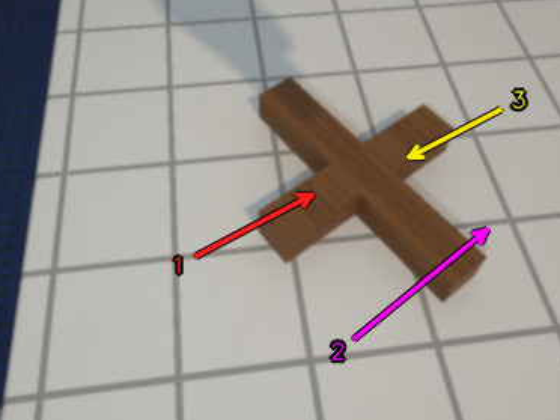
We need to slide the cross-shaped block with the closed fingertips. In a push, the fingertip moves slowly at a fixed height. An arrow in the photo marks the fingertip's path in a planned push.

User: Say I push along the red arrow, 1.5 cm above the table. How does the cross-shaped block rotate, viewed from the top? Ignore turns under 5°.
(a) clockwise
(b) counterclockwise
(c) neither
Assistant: c

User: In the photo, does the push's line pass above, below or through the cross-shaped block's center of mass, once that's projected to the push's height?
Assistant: Through it

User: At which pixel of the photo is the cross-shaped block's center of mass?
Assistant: [359, 178]

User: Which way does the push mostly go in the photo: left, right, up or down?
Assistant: right

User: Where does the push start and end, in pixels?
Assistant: From [196, 256] to [311, 195]
